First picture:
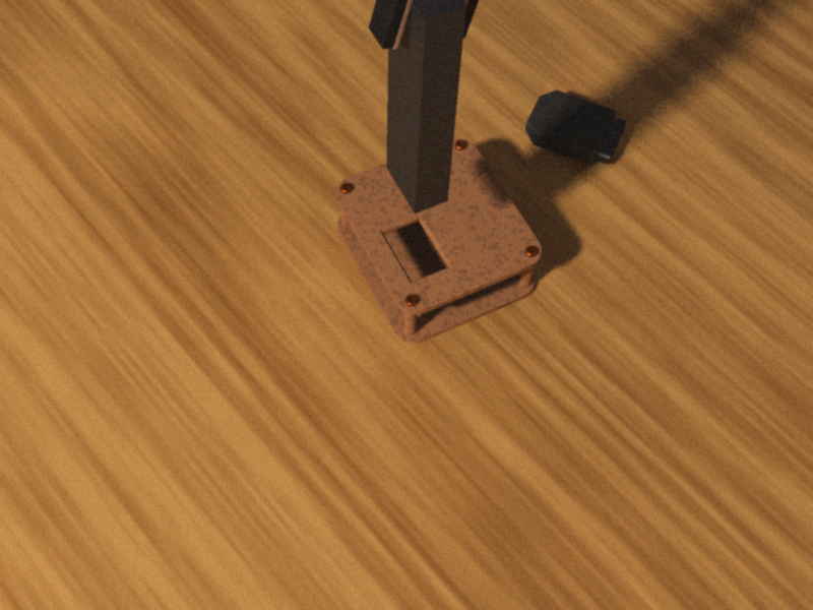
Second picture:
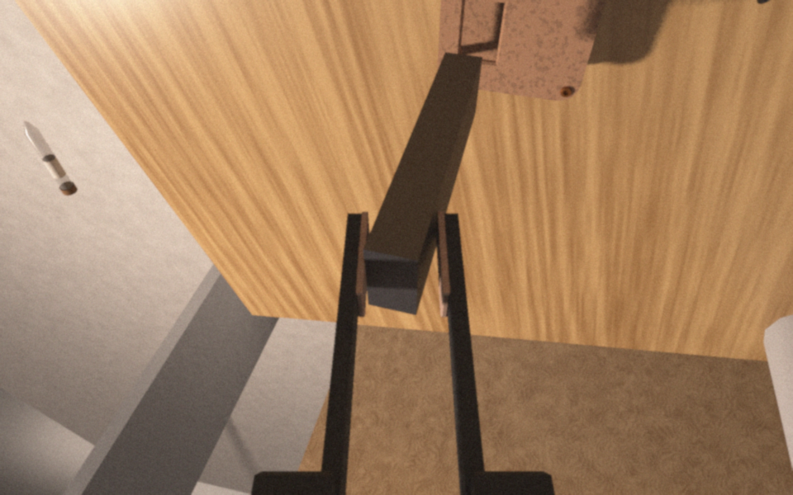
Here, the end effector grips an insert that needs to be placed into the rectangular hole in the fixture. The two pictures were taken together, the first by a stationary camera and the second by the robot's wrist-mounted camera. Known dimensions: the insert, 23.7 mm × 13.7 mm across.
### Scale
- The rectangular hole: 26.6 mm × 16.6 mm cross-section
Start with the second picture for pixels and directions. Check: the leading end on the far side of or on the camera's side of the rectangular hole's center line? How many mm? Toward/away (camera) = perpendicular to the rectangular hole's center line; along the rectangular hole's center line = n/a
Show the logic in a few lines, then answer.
The second picture: leading end at x=461, y=83, rectangular hole at x=480, y=33
The first picture: leading end at x=416, y=184, rectangular hole at x=415, y=248
Let g be the gap along the axis, d the offset away from the second picture's camera, and s the offset to the right in the second picture
s ≈ -0.9 mm
In the second picture it looks 18.8 mm out along the axis: 0.45 g + 0.89 d = 18.8
In the first picture it looks 23.8 mm out along the axis: 0.56 g - 0.79 d + 0.25 s = 23.8
Solving: g = 42.4 mm, d = -0.3 mm
=> Camera's side, 0.3 mm

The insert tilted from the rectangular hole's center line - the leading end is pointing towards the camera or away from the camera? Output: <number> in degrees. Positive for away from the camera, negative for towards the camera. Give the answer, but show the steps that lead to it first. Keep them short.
If it were straight, the insert would be seen about 32° from end-on
It's seen about 32° from end-on
Its tail end leans 32 - 32 = 0°
=> 0

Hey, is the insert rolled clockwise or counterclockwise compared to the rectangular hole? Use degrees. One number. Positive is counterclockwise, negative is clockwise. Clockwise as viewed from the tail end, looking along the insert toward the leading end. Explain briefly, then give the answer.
Across its leading end, its midline runs from x=443, y=81 to x=478, y=86
Matched to the rectangular hole, that would run from x=443, y=81 to x=478, y=86
So it's rolled about 0°
=> 0
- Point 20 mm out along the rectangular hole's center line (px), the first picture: x=417, y=219
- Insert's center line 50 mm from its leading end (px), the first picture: x=421, y=93
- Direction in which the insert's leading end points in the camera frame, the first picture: [-0.03, 0.52, 0.85]
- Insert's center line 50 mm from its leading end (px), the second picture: x=431, y=167
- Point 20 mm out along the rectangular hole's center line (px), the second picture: x=472, y=55
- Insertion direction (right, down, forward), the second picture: [0.25, -0.73, 0.64]
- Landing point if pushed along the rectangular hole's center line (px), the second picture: x=478, y=31
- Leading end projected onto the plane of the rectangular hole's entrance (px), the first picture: x=413, y=248

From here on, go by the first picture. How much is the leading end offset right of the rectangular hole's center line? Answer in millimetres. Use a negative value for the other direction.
-0.9
